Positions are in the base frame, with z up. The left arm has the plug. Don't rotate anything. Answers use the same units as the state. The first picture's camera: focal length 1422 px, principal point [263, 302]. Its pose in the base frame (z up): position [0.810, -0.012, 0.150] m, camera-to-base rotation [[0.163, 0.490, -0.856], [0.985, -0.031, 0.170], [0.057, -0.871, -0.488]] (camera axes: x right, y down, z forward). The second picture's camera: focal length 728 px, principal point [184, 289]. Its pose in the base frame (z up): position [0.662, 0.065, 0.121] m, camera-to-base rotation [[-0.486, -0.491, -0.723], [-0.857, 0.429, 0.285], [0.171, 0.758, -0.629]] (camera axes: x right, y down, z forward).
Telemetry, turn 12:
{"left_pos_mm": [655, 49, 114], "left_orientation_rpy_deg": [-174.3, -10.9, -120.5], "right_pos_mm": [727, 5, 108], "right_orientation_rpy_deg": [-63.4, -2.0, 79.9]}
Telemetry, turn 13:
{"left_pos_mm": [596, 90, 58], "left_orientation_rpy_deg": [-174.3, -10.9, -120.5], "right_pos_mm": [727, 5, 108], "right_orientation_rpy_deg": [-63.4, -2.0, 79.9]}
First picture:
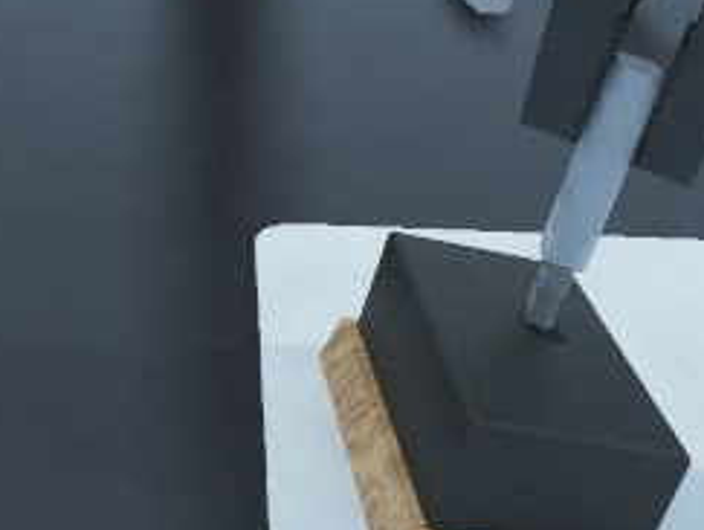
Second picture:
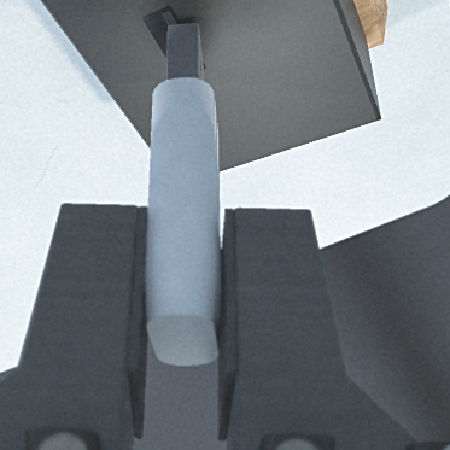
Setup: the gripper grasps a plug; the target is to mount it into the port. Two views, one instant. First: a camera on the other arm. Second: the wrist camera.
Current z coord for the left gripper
58
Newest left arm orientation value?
[-174.3, -10.9, -120.5]
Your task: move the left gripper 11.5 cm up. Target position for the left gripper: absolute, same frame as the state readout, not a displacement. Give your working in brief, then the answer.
Now at [596, 90, 58]
Move by [0, 0, 115]
x: 596 + 0 = 596
y: 90 + 0 = 90
z: 58 + 115 = 173
Answer: [596, 90, 173]
